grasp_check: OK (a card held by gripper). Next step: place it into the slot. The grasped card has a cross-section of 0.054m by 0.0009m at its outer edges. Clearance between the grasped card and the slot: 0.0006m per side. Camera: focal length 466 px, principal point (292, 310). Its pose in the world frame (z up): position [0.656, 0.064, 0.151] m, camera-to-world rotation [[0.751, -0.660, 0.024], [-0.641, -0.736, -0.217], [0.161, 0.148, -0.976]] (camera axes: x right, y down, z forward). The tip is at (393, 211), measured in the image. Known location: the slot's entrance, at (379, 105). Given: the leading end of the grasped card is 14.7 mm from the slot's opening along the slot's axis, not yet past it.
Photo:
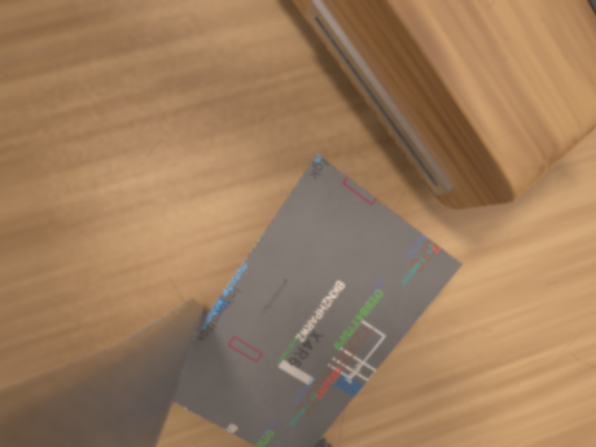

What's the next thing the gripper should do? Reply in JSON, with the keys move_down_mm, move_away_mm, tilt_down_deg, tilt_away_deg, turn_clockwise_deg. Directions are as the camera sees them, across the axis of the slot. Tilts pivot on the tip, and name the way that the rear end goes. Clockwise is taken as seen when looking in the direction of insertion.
{"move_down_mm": -24.8, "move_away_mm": -2.2, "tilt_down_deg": -14, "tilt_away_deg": -14, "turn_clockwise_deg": -4}

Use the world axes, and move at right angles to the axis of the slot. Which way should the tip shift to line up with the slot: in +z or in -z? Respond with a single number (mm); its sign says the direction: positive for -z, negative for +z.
0.5

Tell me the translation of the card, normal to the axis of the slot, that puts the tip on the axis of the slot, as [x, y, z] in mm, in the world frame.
[0.0, 24.8, -0.5]

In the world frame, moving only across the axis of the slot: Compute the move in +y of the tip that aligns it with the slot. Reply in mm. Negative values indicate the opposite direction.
24.8

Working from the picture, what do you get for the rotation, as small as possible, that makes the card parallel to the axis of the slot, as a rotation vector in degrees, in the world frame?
[0, 12, -15]

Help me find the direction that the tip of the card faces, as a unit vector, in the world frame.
[0.94, 0.26, 0.21]

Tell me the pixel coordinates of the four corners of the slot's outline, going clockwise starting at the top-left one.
(317, 16), (438, 184), (434, 185), (315, 20)

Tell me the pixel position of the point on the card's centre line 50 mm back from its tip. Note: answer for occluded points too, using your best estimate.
(292, 346)

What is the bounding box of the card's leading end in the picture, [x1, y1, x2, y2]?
[321, 156, 459, 261]

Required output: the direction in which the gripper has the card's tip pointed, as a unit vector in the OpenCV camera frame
[0.58, -0.78, -0.23]

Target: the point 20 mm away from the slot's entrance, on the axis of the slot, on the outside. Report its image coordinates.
(324, 153)

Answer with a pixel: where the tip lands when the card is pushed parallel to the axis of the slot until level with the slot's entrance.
(432, 177)
